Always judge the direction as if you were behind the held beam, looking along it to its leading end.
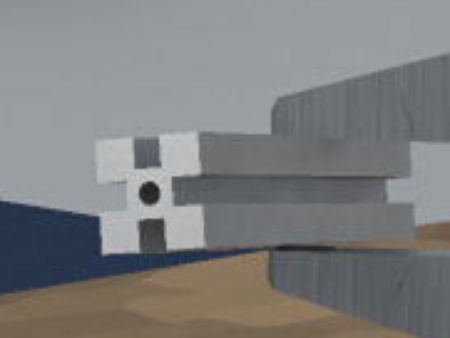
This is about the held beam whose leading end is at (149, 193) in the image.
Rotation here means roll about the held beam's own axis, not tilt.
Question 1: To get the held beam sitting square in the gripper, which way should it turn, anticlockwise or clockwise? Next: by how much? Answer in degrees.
7 degrees anticlockwise
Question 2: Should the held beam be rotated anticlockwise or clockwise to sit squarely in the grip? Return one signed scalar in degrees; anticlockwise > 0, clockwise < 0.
7
